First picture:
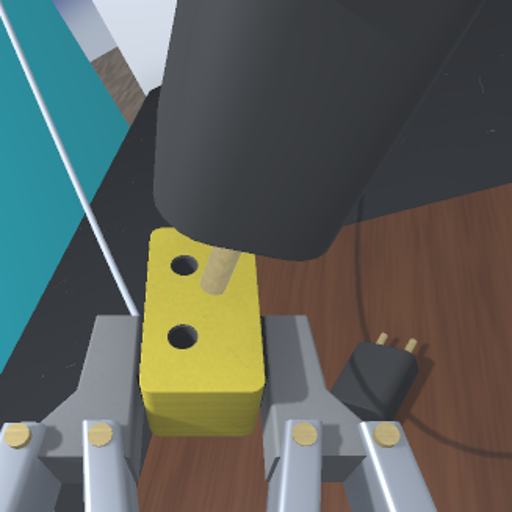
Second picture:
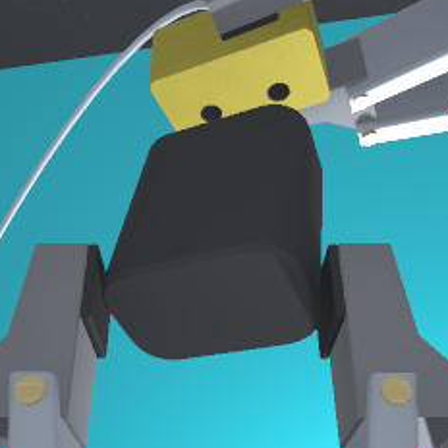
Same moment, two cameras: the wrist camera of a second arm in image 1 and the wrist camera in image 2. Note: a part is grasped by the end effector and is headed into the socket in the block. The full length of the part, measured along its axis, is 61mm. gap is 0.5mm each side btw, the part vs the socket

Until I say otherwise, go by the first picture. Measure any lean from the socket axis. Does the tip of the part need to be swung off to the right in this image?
Yes.

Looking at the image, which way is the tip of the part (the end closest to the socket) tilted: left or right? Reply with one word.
left

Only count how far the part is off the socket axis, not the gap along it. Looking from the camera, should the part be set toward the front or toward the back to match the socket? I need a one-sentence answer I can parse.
It should be set toward the back.

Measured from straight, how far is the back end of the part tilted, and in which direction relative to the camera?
2°, away from the camera

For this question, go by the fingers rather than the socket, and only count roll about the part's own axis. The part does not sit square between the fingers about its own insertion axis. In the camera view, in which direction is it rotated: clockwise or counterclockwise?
Counterclockwise

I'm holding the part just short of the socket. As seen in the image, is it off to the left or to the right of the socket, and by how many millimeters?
To the right, 5.3 mm

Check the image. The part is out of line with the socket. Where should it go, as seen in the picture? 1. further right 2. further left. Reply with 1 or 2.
2

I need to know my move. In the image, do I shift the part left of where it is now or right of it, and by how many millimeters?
Left of it, 5.3 mm
